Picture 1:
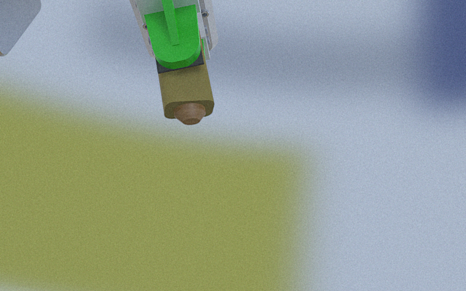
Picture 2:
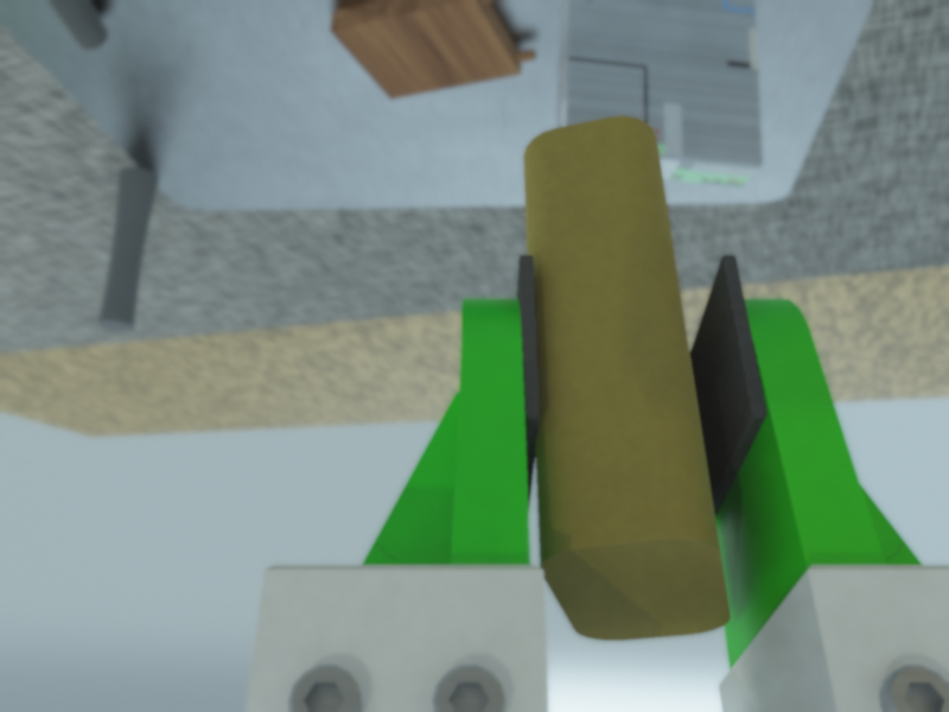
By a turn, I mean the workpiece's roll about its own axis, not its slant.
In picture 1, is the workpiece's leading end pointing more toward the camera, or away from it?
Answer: toward
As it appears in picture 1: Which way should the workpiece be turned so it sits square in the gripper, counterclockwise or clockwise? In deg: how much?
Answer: 15.3° counterclockwise
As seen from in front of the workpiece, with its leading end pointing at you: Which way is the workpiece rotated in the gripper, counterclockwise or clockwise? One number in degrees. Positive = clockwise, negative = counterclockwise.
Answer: 15.3
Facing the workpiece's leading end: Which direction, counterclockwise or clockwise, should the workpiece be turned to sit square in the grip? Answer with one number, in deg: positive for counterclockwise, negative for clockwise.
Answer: 15.3
